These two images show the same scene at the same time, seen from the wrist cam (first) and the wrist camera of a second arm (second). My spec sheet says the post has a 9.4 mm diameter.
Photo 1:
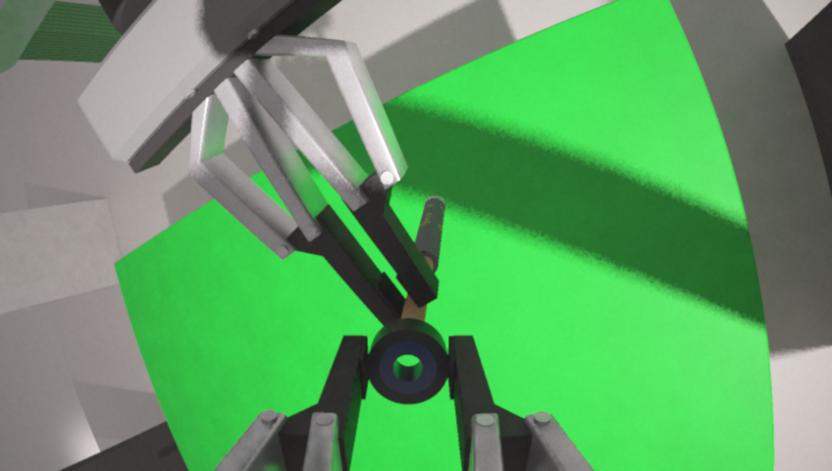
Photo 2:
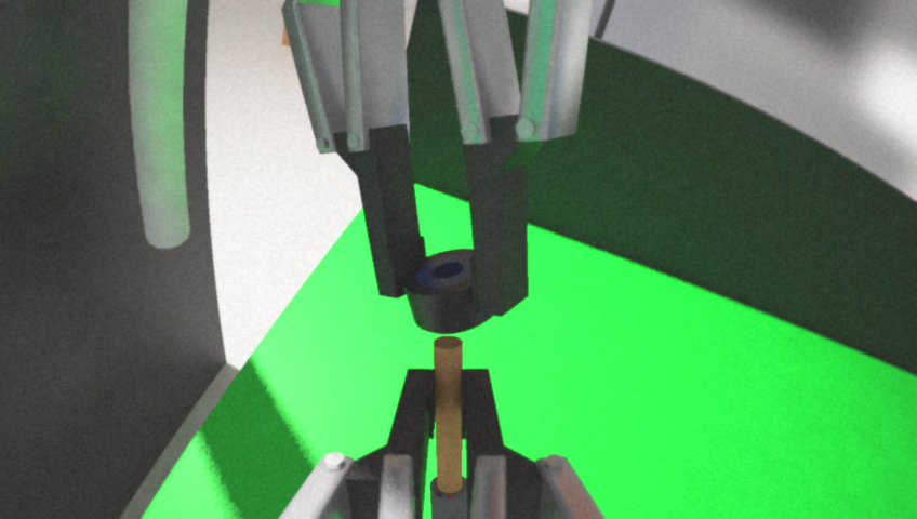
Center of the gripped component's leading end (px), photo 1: [408, 353]
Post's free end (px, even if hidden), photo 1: [411, 328]
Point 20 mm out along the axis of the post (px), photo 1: [405, 359]
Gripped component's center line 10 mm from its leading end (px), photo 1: [408, 363]
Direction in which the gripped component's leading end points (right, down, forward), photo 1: [0.00, -0.11, 0.99]
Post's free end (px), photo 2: [447, 342]
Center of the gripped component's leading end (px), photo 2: [457, 309]
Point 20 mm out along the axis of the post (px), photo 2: [447, 282]
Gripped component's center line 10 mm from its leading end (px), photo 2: [450, 281]
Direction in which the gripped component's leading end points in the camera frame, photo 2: [0.21, 0.88, 0.43]
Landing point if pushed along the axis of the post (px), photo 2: [457, 336]
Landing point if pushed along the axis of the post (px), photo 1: [411, 339]

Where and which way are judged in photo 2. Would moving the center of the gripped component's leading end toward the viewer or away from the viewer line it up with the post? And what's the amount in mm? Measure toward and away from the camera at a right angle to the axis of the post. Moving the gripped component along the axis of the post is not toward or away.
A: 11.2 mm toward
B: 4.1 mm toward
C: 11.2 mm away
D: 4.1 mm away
B

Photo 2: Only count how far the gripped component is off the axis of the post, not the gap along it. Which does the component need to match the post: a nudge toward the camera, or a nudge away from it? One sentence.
It needs a nudge toward the camera.

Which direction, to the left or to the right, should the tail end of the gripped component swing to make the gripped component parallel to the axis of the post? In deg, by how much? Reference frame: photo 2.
12° right

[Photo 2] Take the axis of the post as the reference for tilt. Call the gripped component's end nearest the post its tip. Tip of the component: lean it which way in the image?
Left

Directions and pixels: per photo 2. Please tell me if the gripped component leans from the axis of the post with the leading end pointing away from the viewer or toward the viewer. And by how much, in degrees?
8° away
